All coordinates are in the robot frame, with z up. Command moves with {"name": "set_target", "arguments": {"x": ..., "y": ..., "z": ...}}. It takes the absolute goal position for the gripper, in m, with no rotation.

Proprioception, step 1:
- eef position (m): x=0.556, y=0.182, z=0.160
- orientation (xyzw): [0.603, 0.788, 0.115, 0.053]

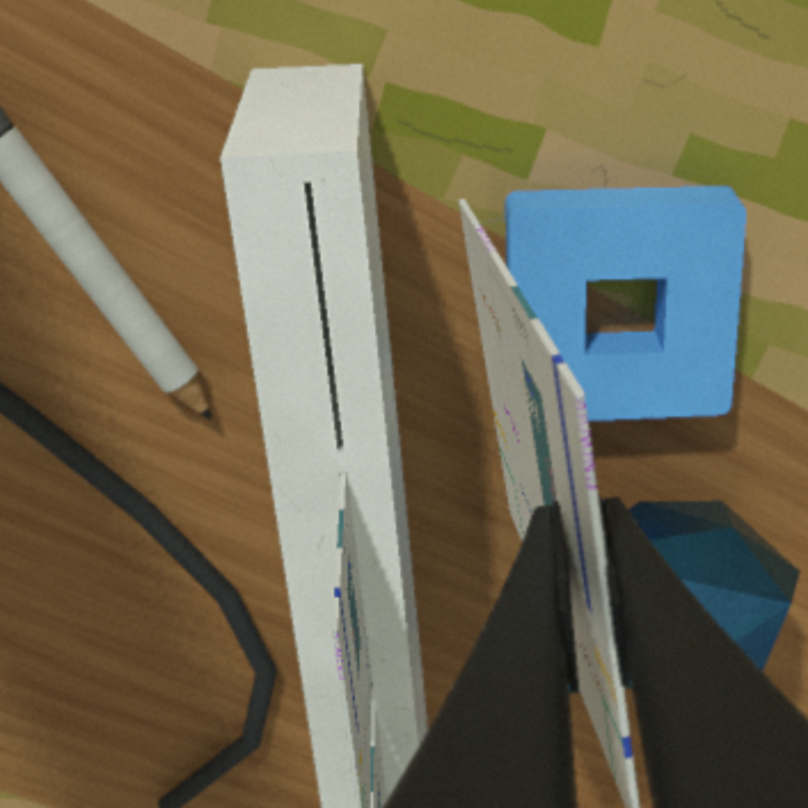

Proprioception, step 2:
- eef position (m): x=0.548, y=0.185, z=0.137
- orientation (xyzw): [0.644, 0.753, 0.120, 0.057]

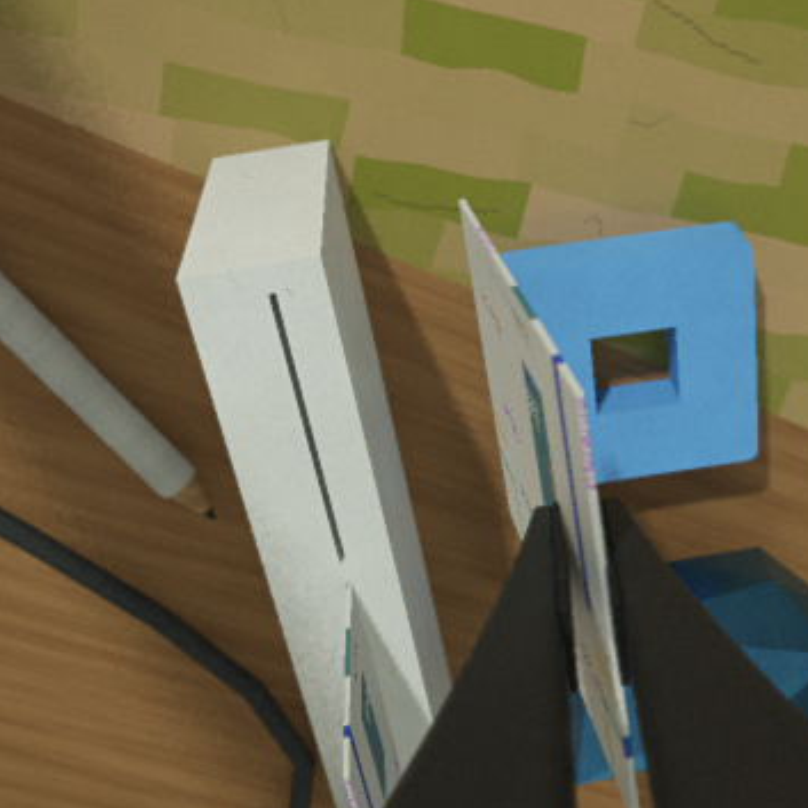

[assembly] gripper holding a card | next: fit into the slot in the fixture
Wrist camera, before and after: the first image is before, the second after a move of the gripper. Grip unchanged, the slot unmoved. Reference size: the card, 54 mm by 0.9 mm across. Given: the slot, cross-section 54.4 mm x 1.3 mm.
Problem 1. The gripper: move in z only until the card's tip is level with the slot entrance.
{"name": "set_target", "arguments": {"x": 0.548, "y": 0.185, "z": 0.125}}

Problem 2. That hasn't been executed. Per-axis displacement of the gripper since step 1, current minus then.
x=-0.008, y=0.003, z=-0.023

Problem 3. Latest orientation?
[0.644, 0.753, 0.120, 0.057]
